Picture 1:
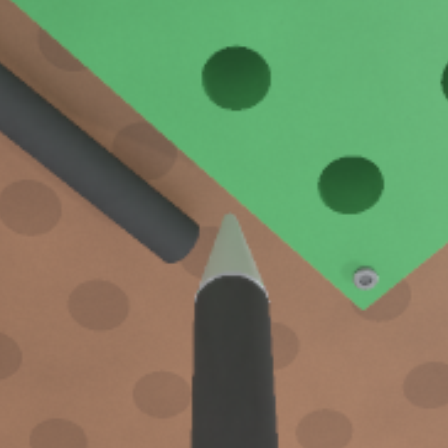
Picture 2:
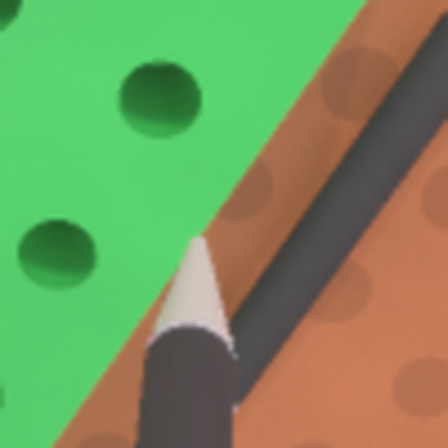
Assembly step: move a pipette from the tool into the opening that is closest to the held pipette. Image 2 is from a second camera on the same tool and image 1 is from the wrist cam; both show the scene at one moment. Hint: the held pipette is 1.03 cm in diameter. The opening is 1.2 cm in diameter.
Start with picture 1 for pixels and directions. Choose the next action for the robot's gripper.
Swing the pipette's rear end 4.0° away from the viewer, pivoting on its leading end. Shift the pipette 1.7 mm to the right and 3.7 mm toward the viewer. Then guide it straight in.
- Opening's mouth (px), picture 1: [236, 78]
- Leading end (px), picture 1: [230, 219]
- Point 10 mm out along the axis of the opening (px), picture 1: [237, 104]
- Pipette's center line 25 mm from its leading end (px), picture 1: [231, 298]
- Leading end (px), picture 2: [197, 243]
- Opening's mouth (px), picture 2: [159, 100]
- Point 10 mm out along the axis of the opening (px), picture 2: [161, 129]
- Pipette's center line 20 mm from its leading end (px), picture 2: [191, 327]
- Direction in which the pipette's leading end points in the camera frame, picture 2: [0.02, -0.60, 0.80]
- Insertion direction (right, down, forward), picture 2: [-0.05, -0.58, 0.81]
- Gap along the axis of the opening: 42.0 mm
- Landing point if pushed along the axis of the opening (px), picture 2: [187, 105]
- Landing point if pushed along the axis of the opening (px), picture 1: [226, 98]

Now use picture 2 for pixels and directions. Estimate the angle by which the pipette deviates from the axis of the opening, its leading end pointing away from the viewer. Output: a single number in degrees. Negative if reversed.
-0.9
